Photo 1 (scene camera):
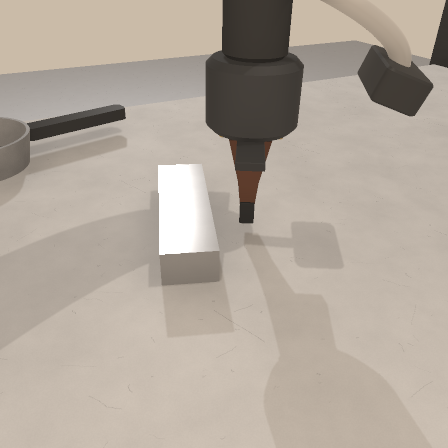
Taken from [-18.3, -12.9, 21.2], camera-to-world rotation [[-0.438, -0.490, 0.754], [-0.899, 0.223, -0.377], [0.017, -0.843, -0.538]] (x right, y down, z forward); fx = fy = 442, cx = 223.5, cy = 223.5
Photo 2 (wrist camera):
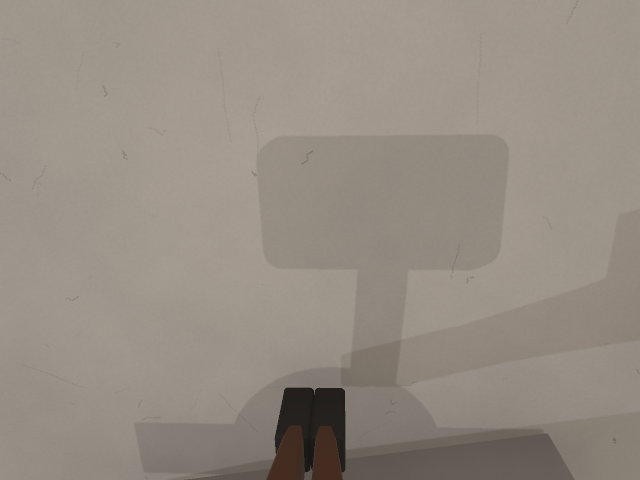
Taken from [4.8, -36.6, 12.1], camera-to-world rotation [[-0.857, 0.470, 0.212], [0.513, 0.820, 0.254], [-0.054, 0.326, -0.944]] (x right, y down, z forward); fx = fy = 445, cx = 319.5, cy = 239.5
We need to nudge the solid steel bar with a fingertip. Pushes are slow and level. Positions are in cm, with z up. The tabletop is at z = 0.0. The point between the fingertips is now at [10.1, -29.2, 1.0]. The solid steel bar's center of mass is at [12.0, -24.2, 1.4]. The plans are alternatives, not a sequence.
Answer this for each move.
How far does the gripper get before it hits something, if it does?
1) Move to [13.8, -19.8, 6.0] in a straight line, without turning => About 2.8 cm
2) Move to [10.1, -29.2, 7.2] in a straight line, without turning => All the way
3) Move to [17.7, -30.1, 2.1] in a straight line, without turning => All the way
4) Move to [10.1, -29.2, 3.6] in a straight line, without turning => All the way
